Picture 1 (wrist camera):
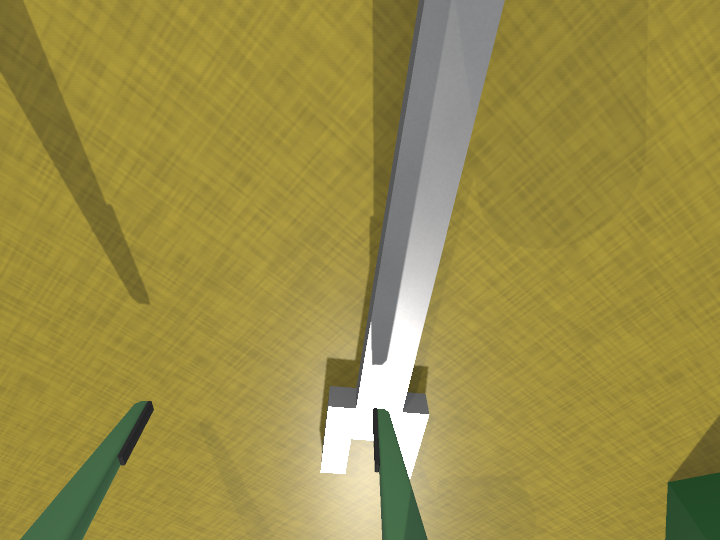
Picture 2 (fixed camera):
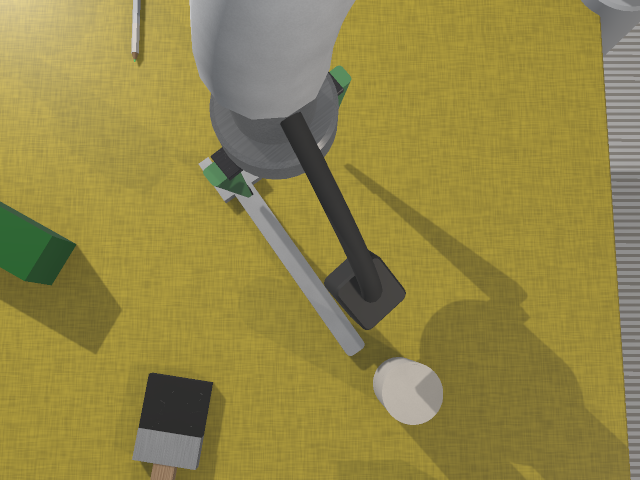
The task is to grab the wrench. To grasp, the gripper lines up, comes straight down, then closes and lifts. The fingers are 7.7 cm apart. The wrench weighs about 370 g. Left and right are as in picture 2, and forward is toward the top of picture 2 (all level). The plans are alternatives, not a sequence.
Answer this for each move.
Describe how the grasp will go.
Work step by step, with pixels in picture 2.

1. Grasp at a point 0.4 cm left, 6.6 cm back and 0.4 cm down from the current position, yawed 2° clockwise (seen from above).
Open fingertips: (246, 267) and (317, 213)
Their height above the table: 1.6 cm
Way in: clear.
Between the pads: nothing. They close 0.6 cm short of it.
Answer: The fingers miss it, and close on air.

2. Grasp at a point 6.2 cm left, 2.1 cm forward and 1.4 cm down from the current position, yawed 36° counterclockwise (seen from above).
Open fingertips: (207, 187) and (230, 107)
Their height above the table: 0.7 cm
Way in: clear.
The fingers overlap it by 0.4 cm from their tips.
They only catch its edge, so the first finger pushes it aside.
Answer: A finger catches its edge, and pushes it aside.
